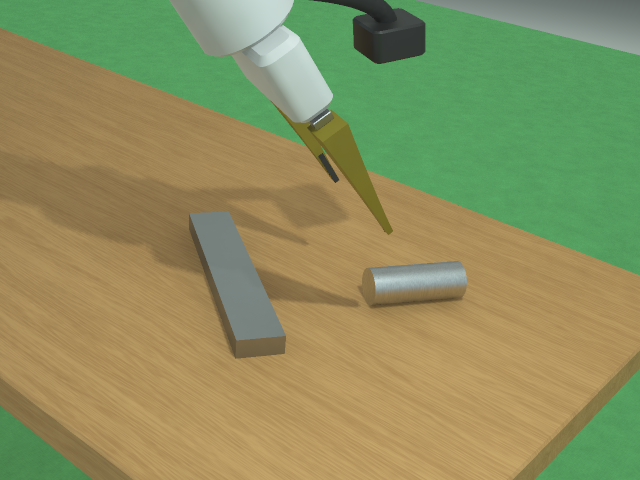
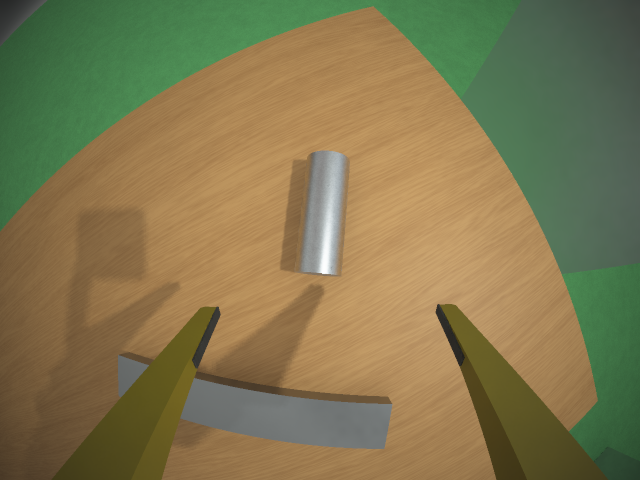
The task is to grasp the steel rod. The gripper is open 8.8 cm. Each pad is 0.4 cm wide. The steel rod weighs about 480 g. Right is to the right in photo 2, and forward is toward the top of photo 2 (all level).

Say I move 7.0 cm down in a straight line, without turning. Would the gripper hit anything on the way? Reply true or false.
false
